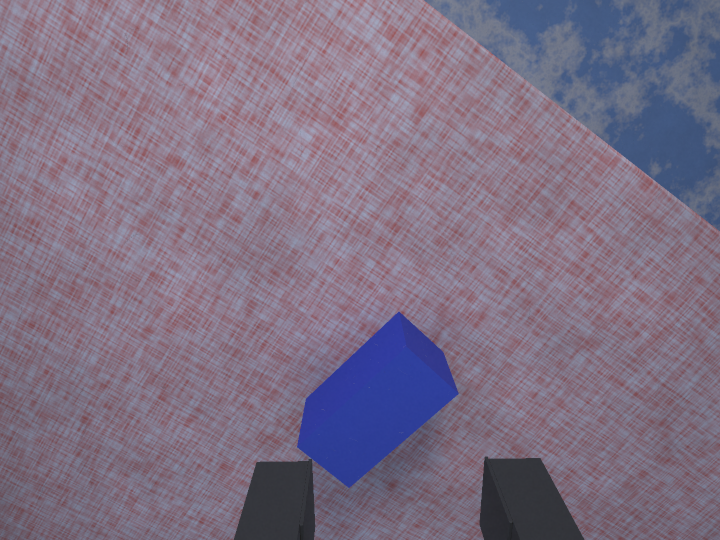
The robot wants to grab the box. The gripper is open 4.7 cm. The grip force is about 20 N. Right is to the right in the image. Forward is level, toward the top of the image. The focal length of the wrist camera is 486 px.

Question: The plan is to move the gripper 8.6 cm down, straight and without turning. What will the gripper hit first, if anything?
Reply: Nothing
